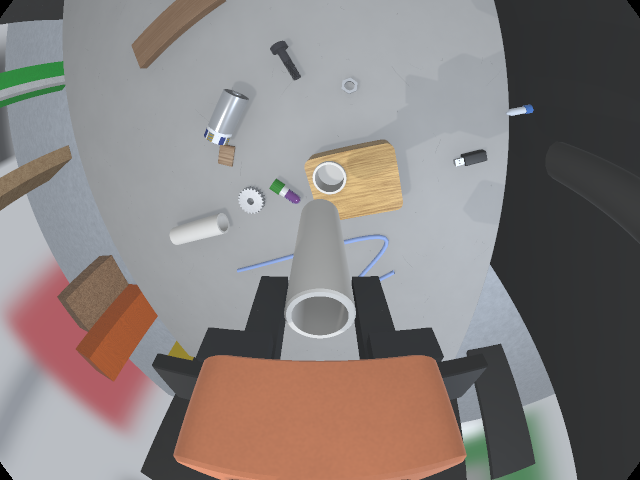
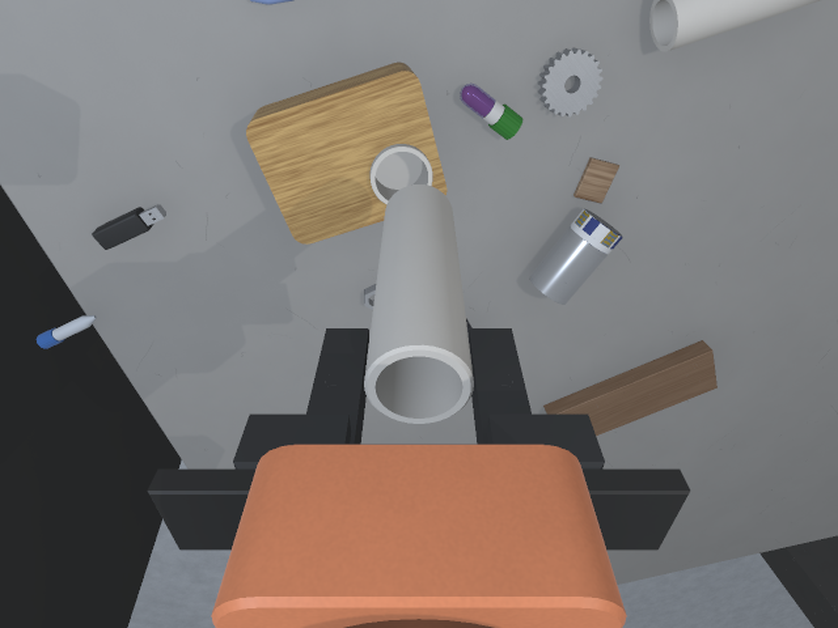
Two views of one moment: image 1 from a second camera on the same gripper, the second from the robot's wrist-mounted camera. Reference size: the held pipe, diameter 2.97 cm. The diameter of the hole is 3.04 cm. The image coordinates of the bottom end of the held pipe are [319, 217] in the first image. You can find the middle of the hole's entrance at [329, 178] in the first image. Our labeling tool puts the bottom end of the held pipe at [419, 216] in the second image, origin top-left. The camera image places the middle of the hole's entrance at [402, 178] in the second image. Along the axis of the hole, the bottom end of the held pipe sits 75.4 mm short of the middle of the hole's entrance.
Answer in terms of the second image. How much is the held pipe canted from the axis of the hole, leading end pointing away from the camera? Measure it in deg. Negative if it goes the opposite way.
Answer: -1

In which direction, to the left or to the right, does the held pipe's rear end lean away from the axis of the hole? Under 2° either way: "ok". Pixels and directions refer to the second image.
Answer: left

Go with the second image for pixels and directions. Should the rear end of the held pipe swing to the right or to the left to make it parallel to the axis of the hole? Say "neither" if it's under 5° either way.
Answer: right

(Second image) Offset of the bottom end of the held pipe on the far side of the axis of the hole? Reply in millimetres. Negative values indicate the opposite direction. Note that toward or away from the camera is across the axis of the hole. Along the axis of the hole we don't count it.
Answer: -8.2

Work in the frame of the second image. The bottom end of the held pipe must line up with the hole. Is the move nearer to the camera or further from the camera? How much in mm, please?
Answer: 8.2 mm further
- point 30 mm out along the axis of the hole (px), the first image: [326, 187]
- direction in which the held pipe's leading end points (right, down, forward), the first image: [0.00, -0.47, 0.88]
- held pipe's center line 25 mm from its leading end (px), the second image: [419, 244]
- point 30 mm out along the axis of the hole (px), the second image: [408, 197]
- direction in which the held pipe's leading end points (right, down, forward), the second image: [0.00, -0.60, 0.80]
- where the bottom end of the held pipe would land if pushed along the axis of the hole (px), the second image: [400, 163]
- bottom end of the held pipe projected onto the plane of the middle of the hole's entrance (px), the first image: [329, 186]
